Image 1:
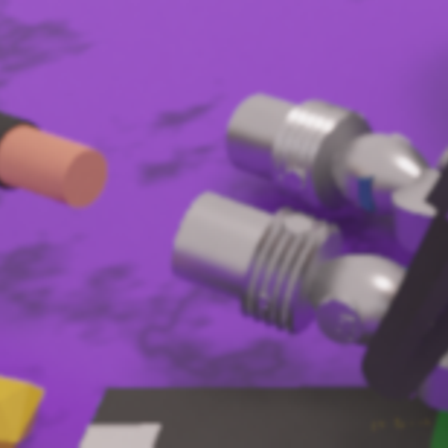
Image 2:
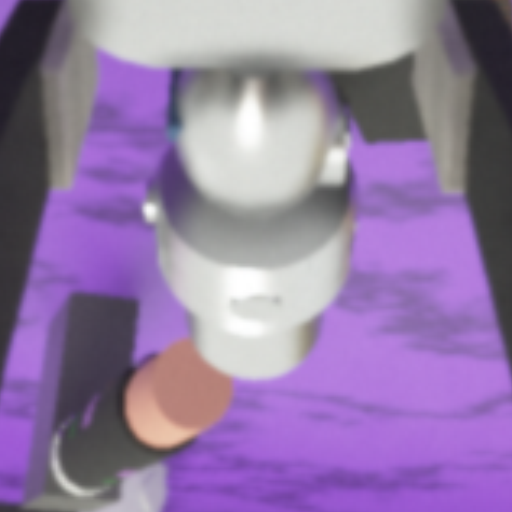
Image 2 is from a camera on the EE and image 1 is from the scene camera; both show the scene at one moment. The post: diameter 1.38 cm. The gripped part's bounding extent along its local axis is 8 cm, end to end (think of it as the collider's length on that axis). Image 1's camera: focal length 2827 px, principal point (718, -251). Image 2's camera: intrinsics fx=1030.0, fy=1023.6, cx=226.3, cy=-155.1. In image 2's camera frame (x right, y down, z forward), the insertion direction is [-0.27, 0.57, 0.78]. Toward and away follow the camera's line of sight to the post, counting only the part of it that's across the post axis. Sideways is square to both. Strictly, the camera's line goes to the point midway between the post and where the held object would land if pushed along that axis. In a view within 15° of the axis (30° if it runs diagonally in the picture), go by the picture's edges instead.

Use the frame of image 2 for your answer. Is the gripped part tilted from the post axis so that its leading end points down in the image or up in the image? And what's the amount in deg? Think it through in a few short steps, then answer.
Leading end at (254, 308)
50 mm back along its center line: (255, 82)
If it were straight, that would be at (393, 203)
The difference has a component of 121.1 px up in the image
At about 9.04 px/mm, that's 121.1 / 9.04 = 13.4 mm
Its back end leans asin(13.4 / 50) = 16° that way, so its leading end points down in the image
Answer: down, 16 degrees
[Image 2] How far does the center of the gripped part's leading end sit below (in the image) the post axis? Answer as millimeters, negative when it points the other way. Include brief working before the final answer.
Leading end at (254, 308), post at (193, 382)
Gap along the axis ≈ 33.0 mm
Pushed straight on, it lands at (196, 352)
Its miss has a component of 30.5 px up in the image
Scale that way ≈ 6.68 px/mm
Offset = 30.5 / 6.68 = 4.6 mm
Answer: -4.6
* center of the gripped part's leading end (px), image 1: (191, 234)
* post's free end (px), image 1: (85, 178)
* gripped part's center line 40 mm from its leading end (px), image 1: (355, 296)
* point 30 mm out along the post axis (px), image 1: (180, 211)
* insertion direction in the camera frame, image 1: [-0.82, -0.16, 0.54]
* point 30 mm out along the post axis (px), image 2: (244, 348)
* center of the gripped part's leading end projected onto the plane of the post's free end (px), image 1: (86, 197)
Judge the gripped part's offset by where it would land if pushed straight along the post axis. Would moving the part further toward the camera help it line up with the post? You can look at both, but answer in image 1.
Yes
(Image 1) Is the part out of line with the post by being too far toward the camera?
No
